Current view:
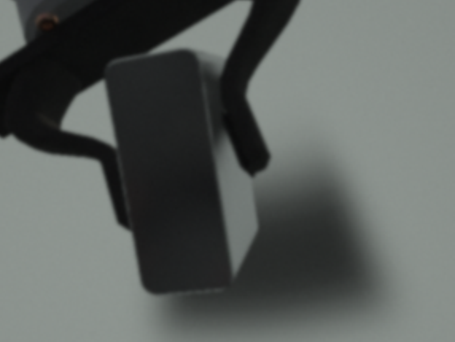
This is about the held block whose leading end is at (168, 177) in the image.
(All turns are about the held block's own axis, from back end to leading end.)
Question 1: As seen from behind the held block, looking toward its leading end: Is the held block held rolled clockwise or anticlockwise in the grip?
Anticlockwise
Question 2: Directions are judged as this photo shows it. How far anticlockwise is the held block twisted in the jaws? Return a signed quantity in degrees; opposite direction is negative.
-19
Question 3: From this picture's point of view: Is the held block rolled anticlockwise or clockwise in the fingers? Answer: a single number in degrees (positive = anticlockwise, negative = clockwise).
-19
